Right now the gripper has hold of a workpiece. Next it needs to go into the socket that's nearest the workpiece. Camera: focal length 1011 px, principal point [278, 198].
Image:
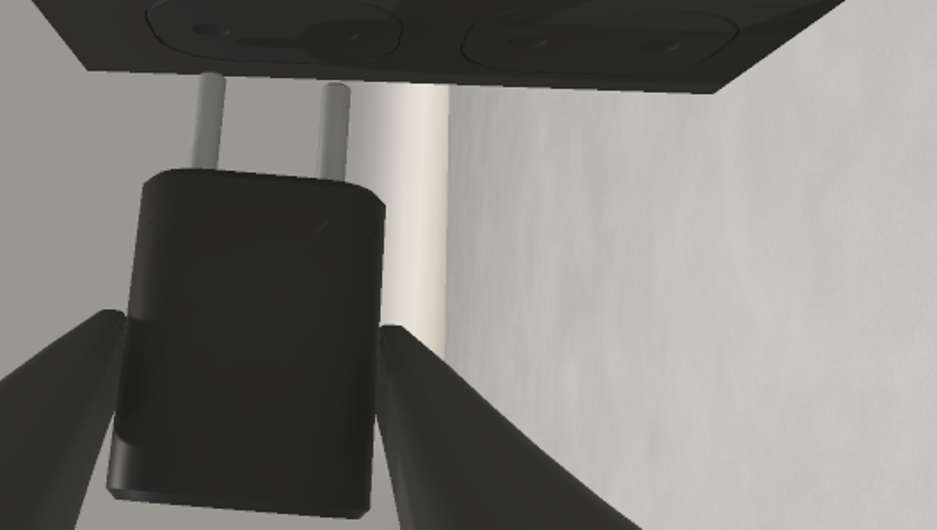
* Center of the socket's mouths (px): [274, 32]
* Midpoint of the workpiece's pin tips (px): [274, 81]
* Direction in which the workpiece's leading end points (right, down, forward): [0.08, -0.96, 0.28]
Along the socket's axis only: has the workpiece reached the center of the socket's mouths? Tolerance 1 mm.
No
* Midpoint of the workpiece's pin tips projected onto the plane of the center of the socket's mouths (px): [276, 43]
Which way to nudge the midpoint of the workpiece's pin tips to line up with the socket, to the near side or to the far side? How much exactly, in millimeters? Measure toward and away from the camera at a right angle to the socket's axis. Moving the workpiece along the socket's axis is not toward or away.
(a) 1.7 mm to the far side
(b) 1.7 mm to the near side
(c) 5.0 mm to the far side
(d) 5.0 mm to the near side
d
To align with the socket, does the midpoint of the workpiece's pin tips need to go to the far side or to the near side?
Near side
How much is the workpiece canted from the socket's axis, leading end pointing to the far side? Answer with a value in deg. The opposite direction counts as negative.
7
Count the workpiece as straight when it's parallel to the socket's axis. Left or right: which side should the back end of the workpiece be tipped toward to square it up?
Right
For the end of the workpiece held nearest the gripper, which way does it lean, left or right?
left
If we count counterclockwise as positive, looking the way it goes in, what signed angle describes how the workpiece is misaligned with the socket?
-4°
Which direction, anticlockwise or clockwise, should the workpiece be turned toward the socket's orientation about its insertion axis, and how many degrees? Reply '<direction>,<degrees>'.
anticlockwise,4
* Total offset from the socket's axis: 5.0 mm
